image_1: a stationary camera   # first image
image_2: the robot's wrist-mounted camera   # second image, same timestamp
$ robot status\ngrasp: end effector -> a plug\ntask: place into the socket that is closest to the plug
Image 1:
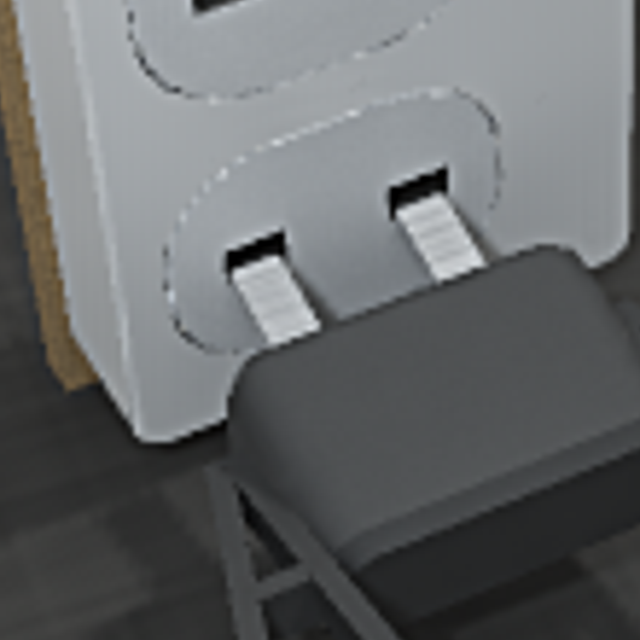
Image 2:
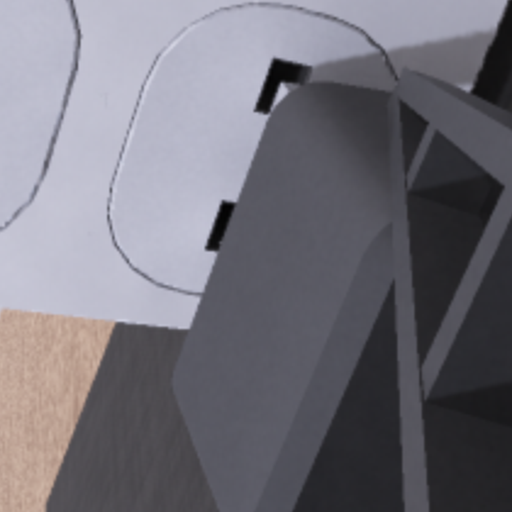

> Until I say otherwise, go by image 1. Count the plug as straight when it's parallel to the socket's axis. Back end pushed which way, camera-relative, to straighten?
Toward the camera.
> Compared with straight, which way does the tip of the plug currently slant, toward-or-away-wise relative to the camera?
Toward the camera
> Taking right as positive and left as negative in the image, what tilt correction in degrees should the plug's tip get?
-4.4°
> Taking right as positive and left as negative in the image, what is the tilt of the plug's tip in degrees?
4.4°
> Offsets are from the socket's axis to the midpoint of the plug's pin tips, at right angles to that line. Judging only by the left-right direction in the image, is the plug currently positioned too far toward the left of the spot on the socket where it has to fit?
Yes
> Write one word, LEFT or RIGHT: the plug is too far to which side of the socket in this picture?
LEFT
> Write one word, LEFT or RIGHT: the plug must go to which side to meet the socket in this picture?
RIGHT
